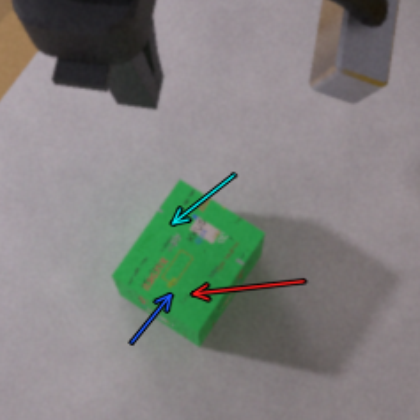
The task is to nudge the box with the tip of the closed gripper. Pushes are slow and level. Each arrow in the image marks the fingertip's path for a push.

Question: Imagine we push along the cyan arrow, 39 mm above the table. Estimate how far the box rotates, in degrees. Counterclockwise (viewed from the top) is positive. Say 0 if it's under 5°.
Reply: 31
